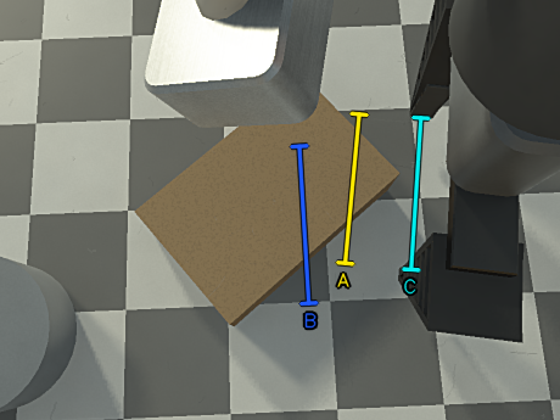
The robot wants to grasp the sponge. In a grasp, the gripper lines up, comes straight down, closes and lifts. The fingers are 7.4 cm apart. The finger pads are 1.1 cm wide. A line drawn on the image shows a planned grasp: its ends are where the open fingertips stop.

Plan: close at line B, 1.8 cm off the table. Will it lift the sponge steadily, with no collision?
No.
